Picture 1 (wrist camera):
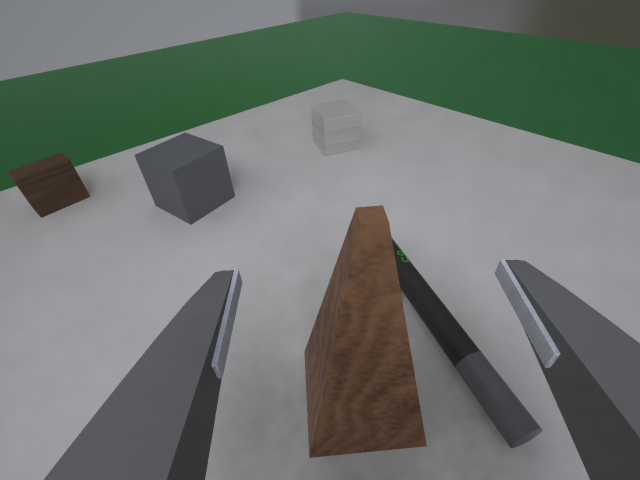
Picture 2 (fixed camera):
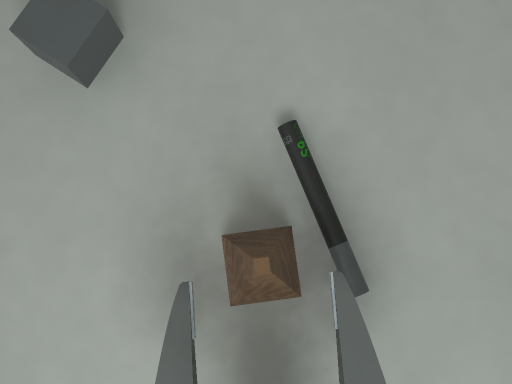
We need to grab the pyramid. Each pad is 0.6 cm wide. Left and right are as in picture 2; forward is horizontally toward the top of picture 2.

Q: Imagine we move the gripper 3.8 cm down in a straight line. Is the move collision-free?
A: Yes.
